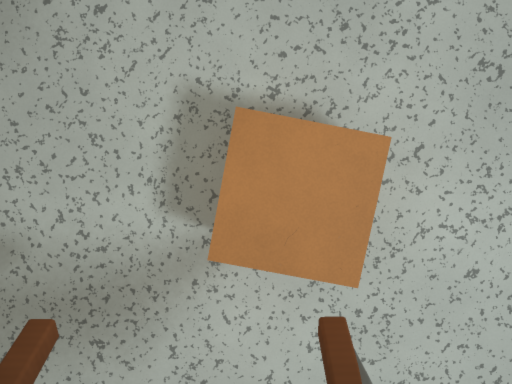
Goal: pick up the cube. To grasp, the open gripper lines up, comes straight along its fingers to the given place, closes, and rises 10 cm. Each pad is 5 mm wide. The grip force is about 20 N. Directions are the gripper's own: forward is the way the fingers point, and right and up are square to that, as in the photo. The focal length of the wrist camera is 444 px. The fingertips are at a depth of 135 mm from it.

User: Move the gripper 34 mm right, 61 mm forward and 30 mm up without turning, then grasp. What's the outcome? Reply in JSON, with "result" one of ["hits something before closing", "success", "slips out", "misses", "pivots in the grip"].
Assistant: {"result": "success"}
